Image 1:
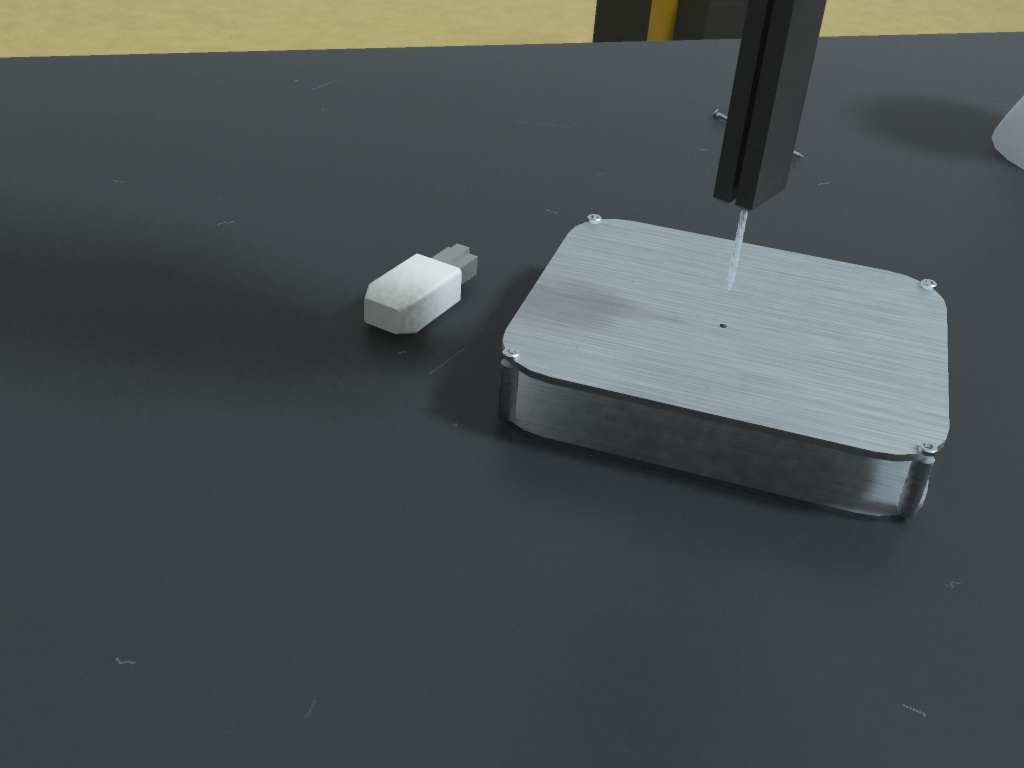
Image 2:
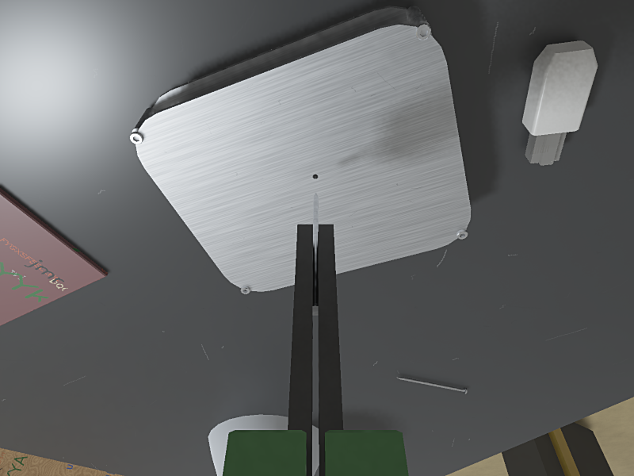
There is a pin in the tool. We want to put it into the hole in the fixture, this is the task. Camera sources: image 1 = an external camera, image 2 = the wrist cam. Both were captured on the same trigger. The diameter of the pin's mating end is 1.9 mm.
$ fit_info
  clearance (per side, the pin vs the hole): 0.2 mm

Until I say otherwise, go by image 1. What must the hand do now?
It's lined up and straight, so push it straight in.

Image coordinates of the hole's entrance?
(723, 325)

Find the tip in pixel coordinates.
(728, 290)

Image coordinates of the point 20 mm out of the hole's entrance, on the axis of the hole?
(735, 263)

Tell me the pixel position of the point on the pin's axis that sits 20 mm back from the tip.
(741, 225)

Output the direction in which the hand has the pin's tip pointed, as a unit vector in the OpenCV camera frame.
[-0.06, 0.82, 0.56]

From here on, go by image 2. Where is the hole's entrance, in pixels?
(315, 176)

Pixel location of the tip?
(315, 192)

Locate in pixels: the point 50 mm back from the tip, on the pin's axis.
(315, 292)

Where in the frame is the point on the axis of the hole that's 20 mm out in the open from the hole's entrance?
(315, 207)

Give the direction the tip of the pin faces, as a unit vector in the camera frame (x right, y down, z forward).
[0.00, -0.67, 0.74]

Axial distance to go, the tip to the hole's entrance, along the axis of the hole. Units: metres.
0.012 m

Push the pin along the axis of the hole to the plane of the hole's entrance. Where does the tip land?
(315, 175)

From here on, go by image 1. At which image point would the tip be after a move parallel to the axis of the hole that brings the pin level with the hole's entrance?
(721, 326)
